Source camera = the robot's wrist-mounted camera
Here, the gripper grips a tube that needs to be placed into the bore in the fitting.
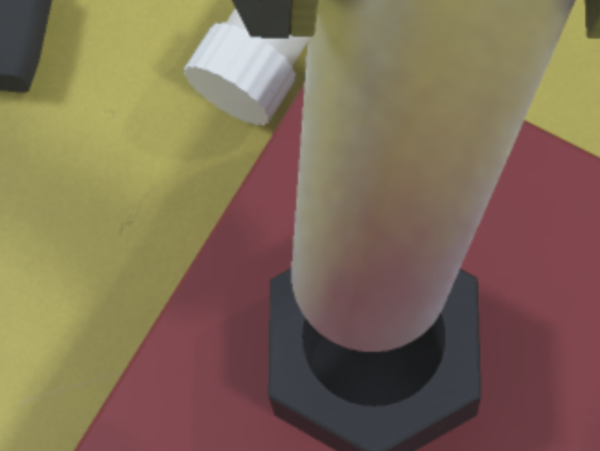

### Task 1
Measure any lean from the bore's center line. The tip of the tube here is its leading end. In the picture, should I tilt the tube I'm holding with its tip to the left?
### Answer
No

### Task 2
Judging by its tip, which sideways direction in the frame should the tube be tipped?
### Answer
Right

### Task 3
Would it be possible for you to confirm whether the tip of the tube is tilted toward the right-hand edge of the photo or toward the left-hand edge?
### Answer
It is tilted toward the left-hand edge.
